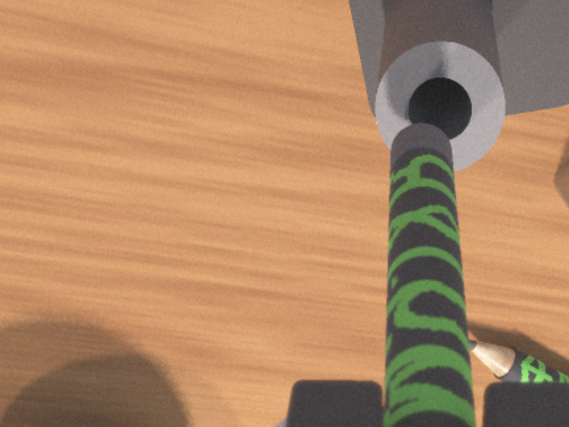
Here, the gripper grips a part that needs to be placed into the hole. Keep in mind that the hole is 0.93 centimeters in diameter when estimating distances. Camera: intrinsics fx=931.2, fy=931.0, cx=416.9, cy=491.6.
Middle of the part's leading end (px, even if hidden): [421, 150]
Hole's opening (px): [440, 110]
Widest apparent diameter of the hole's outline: 64 px
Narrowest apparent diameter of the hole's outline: 63 px
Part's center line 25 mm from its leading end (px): [423, 236]
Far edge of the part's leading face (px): [421, 173]
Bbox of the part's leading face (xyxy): [397, 127, 444, 173]
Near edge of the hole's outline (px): [440, 77]
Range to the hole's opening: 14.7 cm
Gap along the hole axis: 7.4 mm
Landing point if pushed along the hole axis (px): [421, 130]
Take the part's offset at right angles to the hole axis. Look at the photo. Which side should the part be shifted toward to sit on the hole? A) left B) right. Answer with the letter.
B
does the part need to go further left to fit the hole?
no
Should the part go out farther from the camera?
No
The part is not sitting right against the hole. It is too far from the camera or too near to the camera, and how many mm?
Too far from the camera, by 2.9 mm.
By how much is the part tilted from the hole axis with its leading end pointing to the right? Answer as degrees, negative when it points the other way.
-1
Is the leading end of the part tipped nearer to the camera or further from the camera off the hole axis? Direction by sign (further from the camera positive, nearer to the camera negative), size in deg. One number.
0
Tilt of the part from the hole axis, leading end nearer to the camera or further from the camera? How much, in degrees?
0 deg
